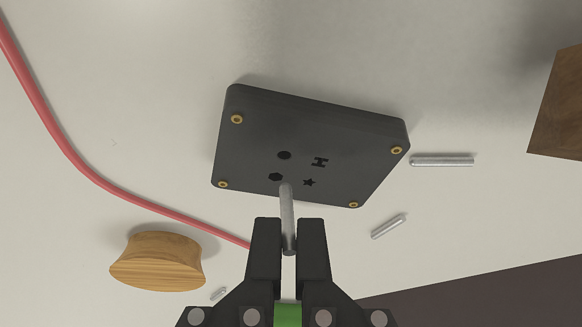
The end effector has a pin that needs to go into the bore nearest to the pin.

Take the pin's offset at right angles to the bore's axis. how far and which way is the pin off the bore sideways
0.6 mm right

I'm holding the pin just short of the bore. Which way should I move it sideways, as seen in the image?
Left.

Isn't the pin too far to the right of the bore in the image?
Yes

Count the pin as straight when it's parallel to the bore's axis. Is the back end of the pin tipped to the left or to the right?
right
